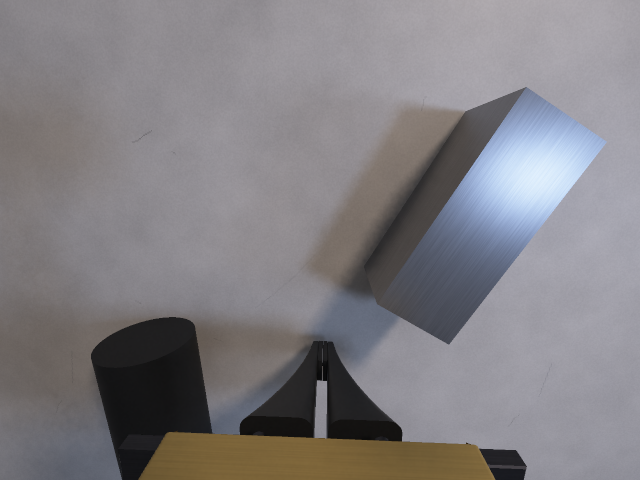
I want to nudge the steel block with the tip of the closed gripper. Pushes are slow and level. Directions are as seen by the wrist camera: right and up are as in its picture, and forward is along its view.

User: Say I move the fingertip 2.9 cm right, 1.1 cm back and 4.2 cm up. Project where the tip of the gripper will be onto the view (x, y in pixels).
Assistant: [386, 266]

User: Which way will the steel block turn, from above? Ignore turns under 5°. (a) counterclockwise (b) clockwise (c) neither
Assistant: c

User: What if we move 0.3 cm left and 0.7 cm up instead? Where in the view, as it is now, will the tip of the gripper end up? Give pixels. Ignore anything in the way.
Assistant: [317, 336]

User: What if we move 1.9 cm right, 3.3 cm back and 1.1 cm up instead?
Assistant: [373, 351]

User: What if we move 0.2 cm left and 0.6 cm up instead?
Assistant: [318, 338]

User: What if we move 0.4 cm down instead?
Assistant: [322, 358]
